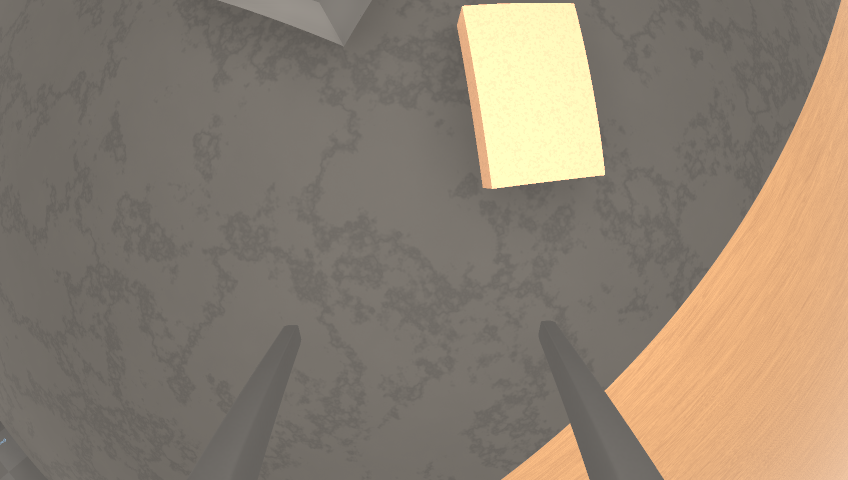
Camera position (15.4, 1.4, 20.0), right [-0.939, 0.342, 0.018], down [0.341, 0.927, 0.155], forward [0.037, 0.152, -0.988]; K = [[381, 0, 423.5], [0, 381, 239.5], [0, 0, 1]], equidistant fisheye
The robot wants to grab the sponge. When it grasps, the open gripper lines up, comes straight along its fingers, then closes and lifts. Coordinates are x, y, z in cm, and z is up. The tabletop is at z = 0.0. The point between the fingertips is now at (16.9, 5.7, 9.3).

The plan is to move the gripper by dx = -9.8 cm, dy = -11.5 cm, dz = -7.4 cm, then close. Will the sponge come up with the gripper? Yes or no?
No
